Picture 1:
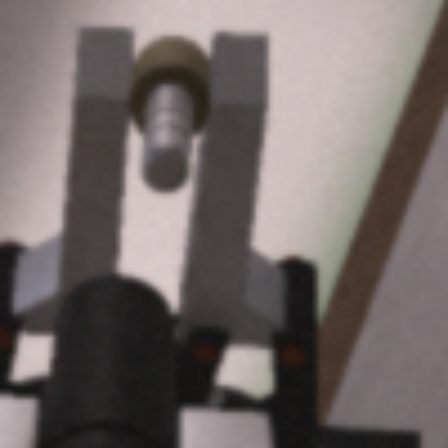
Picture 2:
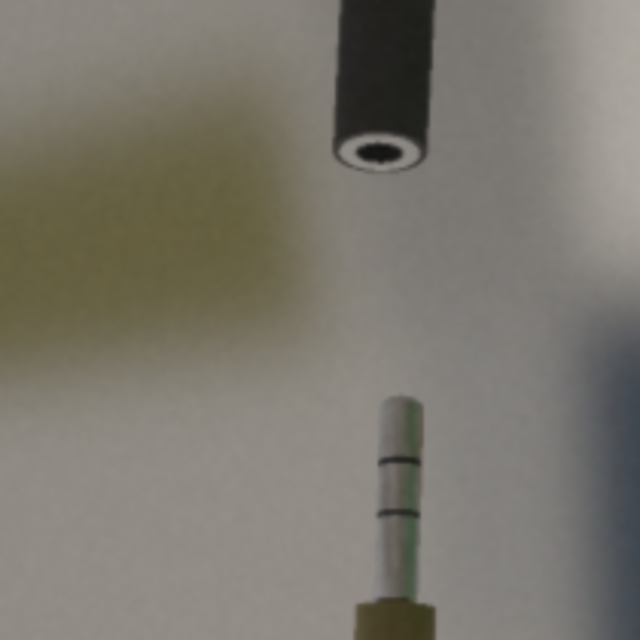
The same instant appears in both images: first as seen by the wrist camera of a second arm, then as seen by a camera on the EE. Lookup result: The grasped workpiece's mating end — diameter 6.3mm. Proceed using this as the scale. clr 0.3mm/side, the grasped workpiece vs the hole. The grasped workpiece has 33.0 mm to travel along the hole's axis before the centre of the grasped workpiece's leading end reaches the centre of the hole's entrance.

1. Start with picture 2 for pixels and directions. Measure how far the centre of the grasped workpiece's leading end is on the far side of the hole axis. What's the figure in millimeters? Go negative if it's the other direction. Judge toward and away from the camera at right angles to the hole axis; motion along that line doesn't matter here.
5

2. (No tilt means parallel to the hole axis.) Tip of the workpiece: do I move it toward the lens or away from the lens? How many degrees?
Toward the lens, 5°

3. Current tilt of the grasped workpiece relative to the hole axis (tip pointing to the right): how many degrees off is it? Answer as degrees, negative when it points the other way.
-1
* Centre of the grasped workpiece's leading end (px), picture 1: (165, 171)
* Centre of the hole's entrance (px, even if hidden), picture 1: (115, 328)
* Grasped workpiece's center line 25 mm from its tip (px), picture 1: (169, 115)
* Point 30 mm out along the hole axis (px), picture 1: (122, 215)
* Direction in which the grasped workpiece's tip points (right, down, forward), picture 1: [-0.13, 0.45, -0.88]
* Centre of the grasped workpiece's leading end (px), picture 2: (402, 400)
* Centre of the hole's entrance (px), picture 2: (379, 152)
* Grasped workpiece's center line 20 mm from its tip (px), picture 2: (397, 537)
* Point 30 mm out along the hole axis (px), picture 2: (368, 369)
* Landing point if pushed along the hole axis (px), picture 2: (414, 168)
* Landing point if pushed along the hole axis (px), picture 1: (163, 291)

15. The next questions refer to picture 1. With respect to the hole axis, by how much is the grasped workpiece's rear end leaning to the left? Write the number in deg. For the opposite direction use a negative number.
-1
